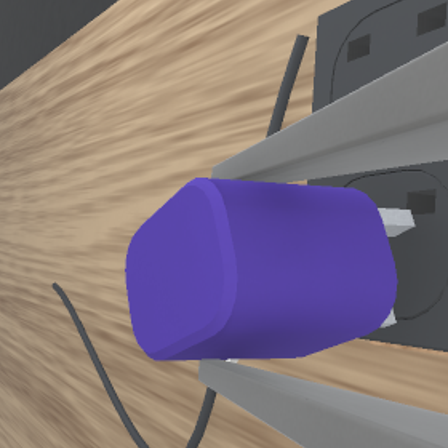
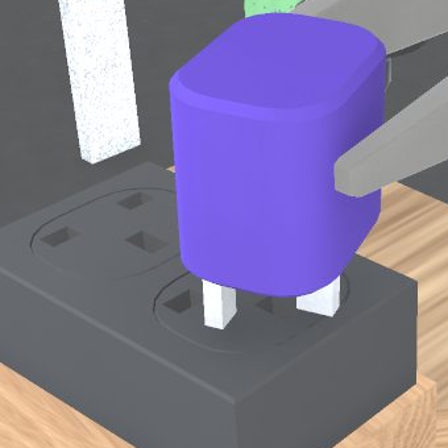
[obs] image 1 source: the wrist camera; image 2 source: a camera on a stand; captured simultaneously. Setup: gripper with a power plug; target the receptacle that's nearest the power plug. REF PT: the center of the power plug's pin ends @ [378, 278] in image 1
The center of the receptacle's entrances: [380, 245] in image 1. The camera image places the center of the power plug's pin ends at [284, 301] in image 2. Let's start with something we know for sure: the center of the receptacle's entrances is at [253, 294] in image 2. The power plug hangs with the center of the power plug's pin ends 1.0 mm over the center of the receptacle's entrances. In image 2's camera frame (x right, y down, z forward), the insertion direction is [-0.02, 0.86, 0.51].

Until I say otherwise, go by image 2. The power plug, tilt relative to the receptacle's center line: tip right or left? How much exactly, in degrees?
left, 2°

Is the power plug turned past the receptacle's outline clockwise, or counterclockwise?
counterclockwise

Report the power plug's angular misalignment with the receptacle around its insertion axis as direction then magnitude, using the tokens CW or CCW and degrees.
CCW 21

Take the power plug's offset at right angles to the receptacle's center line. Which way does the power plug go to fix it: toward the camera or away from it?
Away from the camera, 5 mm.

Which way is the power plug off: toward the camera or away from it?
Toward the camera, 5 mm.

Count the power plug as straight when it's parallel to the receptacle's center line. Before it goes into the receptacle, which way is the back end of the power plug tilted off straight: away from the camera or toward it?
The back end is tilted 2° toward the camera.

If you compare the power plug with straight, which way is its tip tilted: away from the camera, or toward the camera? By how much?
Away from the camera, 2 degrees
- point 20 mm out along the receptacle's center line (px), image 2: [247, 213]
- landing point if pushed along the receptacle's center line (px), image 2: [285, 305]
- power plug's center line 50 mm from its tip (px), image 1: [193, 274]
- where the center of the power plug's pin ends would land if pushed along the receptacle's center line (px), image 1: [382, 278]
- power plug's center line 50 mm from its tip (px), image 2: [282, 87]

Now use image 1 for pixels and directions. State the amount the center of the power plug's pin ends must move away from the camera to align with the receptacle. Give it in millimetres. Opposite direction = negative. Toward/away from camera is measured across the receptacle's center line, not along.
2

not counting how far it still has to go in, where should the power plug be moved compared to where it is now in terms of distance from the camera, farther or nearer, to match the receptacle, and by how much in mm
farther, 2 mm
